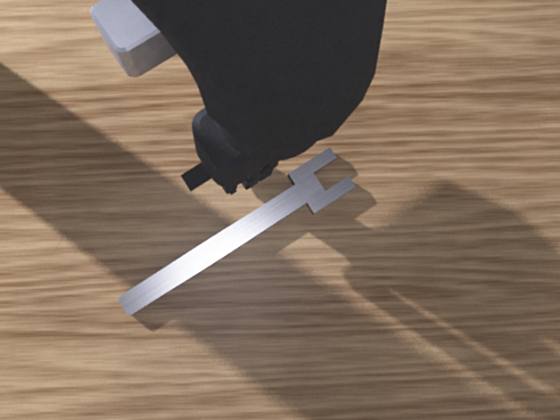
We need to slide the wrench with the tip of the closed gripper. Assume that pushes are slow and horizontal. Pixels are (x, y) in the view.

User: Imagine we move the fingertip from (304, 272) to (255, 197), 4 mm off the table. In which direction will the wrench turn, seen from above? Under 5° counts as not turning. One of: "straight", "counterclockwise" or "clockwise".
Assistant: counterclockwise
